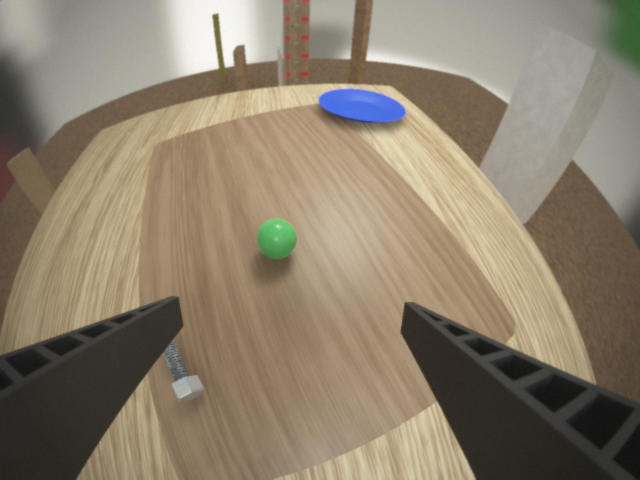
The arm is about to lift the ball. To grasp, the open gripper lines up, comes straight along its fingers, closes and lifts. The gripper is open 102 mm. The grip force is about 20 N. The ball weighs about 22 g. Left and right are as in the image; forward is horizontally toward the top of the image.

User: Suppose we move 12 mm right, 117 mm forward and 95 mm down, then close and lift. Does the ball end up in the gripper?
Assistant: No

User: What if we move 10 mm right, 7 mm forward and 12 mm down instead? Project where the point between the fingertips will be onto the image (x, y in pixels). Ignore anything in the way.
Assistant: [311, 315]

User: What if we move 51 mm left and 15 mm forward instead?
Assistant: [188, 283]

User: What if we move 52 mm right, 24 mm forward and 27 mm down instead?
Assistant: [382, 294]

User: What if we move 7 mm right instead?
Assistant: [303, 320]
